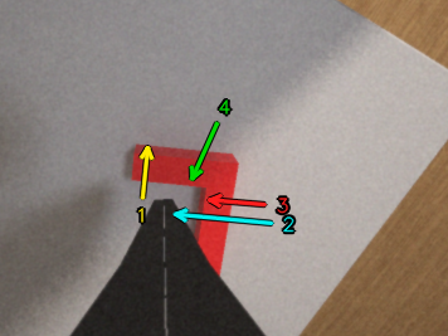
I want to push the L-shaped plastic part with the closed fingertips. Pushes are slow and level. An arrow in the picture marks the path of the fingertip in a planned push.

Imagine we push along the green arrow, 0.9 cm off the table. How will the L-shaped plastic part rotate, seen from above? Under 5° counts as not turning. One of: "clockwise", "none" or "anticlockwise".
anticlockwise
